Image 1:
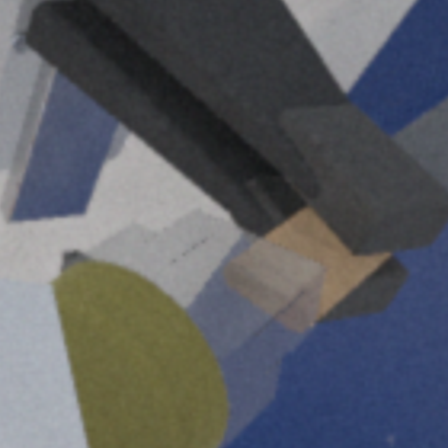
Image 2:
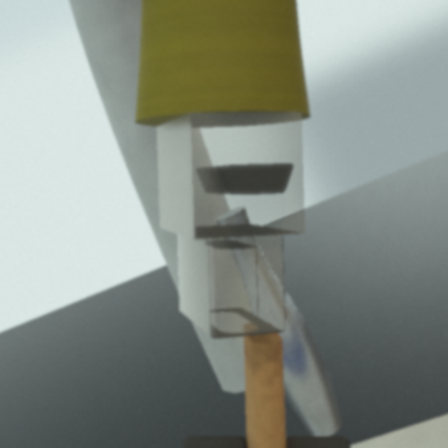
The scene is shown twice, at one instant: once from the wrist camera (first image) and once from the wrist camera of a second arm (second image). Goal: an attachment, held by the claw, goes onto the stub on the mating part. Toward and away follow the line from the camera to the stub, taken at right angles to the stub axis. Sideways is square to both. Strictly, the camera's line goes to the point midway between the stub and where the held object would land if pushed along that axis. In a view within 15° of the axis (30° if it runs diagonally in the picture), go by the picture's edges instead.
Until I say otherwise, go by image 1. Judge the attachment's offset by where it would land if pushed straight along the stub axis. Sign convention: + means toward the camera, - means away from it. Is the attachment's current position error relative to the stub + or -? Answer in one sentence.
The error is +.

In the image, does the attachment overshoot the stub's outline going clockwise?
No.

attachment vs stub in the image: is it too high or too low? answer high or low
high

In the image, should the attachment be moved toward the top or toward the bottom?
Bottom

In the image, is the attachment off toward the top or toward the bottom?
Top
